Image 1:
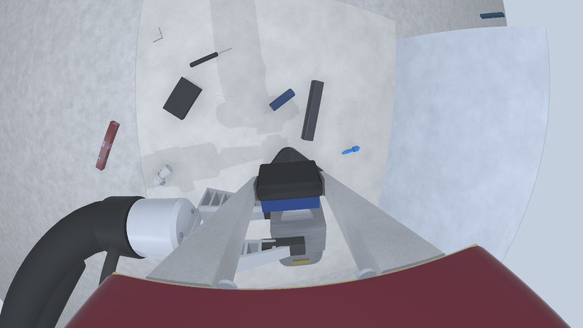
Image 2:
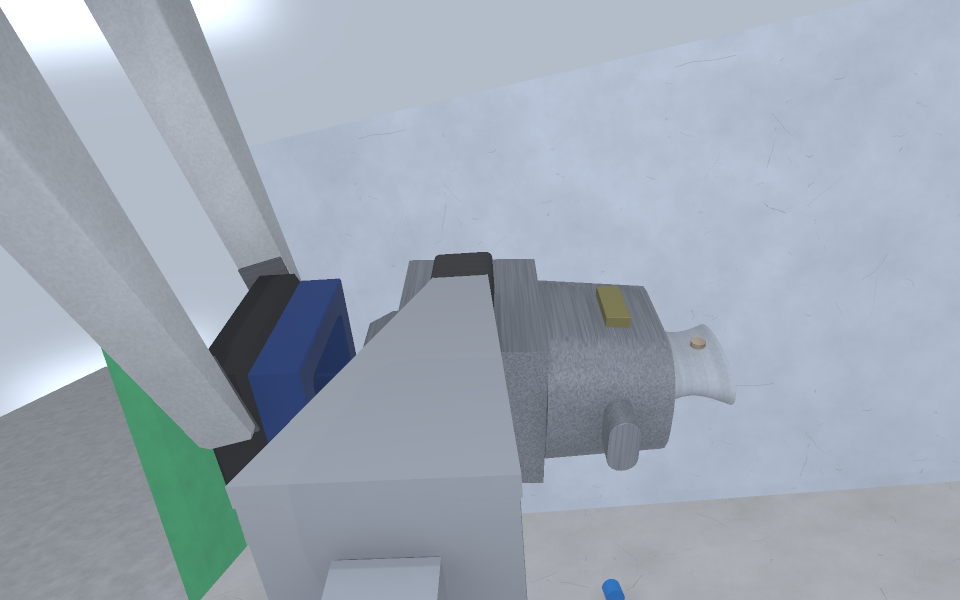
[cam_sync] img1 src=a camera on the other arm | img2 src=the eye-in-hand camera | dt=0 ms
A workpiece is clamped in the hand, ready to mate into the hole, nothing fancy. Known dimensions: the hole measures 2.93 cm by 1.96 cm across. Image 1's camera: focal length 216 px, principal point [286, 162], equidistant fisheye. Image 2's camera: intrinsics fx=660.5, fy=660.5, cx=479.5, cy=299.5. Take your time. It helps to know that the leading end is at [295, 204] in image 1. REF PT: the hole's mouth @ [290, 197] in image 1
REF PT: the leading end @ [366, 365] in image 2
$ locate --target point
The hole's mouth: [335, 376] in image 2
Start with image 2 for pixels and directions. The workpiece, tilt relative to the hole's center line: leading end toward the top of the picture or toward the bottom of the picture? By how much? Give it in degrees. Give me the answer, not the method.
2° up
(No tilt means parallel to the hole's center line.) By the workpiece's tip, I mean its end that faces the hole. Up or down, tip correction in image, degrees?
Down 2°
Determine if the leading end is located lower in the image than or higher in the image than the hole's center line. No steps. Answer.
higher
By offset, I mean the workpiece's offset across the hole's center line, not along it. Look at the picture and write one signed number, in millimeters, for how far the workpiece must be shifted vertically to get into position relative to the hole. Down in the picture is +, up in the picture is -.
+2.4 mm
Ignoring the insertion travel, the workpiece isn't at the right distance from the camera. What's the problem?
It's too far from the camera.
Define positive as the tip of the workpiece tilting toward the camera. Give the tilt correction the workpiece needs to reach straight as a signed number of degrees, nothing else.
-3
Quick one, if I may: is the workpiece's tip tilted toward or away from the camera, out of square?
Toward
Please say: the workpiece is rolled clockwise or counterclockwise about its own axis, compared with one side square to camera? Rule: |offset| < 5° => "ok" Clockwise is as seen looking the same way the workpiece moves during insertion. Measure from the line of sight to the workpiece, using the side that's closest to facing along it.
counterclockwise
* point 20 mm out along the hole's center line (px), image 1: [291, 216]
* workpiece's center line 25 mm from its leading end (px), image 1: [297, 224]
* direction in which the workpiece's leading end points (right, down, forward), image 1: [-0.09, -0.86, -0.51]
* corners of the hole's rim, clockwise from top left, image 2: [340, 313], [353, 374], [329, 447], [313, 379]
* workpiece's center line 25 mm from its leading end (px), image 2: [465, 364]
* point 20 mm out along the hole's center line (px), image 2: [415, 372]
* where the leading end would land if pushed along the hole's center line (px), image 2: [339, 367]
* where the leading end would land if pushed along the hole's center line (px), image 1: [295, 197]
